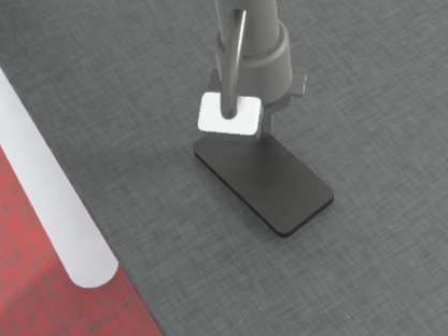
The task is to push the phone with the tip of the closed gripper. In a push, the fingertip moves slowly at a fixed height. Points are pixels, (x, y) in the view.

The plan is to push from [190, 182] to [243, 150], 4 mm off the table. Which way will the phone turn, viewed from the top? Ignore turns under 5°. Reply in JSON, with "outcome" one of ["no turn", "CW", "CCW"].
{"outcome": "CW"}
